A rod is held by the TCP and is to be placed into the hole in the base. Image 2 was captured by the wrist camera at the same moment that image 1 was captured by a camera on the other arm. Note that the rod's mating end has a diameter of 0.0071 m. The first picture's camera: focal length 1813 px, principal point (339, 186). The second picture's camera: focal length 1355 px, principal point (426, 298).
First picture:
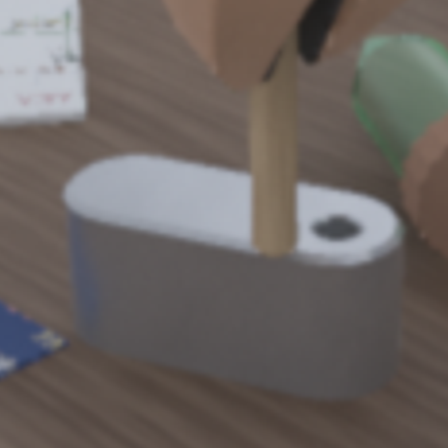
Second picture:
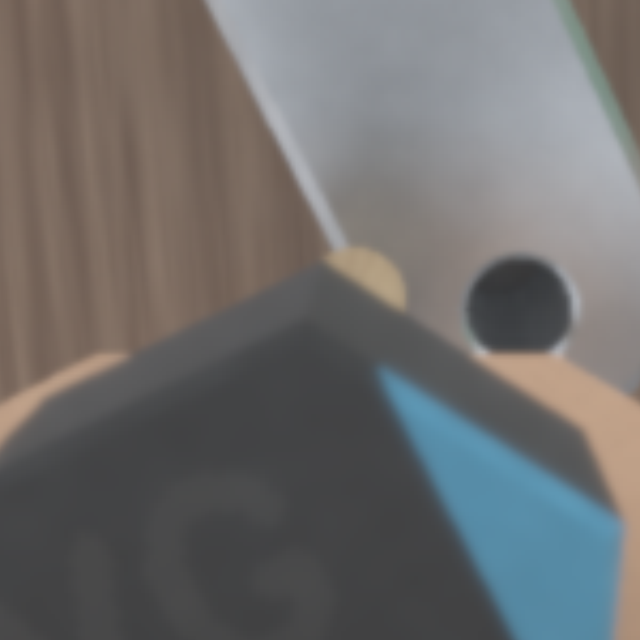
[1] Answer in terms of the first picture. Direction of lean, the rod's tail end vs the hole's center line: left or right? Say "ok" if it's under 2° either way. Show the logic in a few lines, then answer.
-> Tip at (275, 248)
20 mm back along its center line: (273, 127)
If it were straight, that would be at (273, 127)
The difference has a component of 0.0 px left
At about 6.86 px/mm, that's 0.0 / 6.86 = 0.0 mm
Its tail end leans asin(0.0 / 20) = 0° that way
Answer: ok
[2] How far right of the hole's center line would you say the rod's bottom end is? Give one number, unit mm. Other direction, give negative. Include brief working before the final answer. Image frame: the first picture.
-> Tip at (275, 248), hole at (337, 227)
Gap along the axis ≈ 0.3 mm
Pushed straight in, it lands at (275, 249)
Its miss has a component of 62.1 px left
Scale that way ≈ 6.55 px/mm
Offset = 62.1 / 6.55 = 9.5 mm
Answer: -9.5
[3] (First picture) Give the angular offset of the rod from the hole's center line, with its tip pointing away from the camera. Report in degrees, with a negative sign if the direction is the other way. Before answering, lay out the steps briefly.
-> If it were straight, the rod would be seen about 60° from end-on
It's seen about 60° from end-on
Its tail end leans 60 - 60 = 0°
Answer: 0
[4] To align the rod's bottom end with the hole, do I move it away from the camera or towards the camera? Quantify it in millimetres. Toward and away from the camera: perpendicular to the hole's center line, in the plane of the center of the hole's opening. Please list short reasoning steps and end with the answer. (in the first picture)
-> The first picture: tip at (275, 248), hole at (337, 227)
The second picture: tip at (354, 295), hole at (520, 311)
Let g be the gap along the axis, d the offset away from the first picture's camera, and s the offset to the right in the first picture
s ≈ -9.5 mm
In the first picture it looks -3.1 mm out along the axis: 0.88 g + 0.48 d + 0.01 s = -3.1
In the second picture it looks -10.3 mm across the axis (right is positive): 0.9 d + 0.45 s = -10.3
Solving: g = 0.2 mm, d = -6.7 mm
Answer: 6.7 mm away
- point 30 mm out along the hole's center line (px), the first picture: (338, 47)
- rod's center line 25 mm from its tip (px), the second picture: (337, 392)
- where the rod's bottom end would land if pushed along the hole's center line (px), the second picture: (355, 294)
